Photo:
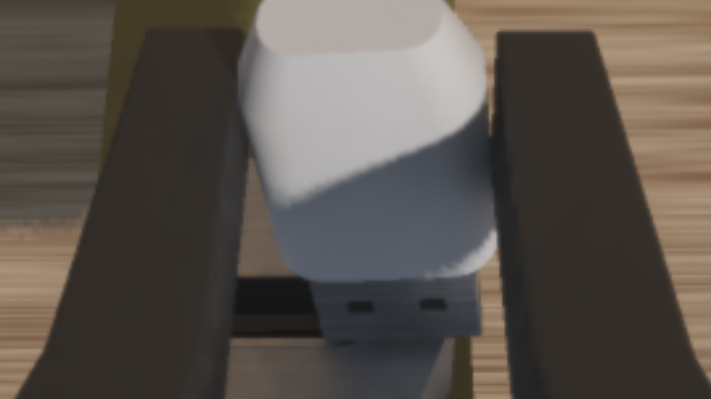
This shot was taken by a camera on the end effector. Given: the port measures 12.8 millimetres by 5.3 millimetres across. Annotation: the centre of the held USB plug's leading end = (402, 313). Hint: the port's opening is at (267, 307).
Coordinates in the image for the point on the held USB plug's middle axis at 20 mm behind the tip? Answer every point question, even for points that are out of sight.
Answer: (378, 177)

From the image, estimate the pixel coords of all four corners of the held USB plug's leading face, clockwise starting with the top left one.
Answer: (325, 289), (480, 283), (483, 338), (323, 343)

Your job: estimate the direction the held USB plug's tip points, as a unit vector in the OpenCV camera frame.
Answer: [0.12, 0.61, 0.78]

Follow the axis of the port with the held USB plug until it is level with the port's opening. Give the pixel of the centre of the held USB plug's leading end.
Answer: (402, 318)

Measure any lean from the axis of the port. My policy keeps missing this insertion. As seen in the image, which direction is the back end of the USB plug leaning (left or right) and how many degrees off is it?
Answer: Left, 6 degrees

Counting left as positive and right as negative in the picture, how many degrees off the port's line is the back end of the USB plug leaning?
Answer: 6°

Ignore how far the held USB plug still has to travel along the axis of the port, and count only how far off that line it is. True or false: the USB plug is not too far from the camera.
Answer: True

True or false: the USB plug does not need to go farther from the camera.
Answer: False

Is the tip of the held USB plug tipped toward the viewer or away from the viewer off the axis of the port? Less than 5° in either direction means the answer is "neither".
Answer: neither

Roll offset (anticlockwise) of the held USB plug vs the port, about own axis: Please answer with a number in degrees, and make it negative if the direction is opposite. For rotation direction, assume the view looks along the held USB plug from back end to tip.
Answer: -1

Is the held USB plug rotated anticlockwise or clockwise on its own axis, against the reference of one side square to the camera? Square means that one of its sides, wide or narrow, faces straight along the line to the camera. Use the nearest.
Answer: Clockwise
